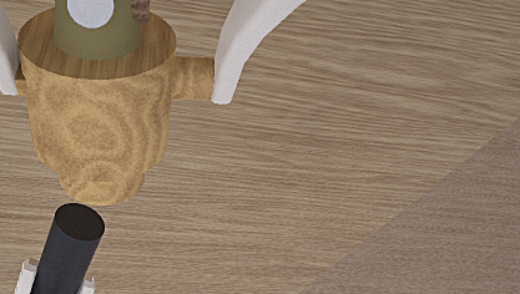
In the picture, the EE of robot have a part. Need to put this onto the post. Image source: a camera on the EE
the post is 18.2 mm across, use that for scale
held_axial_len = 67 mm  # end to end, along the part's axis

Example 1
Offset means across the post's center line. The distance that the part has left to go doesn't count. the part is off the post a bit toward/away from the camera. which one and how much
toward, 7.7 mm
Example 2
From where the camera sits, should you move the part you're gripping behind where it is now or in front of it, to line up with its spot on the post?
Behind
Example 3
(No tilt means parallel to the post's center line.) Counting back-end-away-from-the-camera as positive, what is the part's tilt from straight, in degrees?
-5 degrees
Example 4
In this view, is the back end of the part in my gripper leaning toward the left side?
Yes
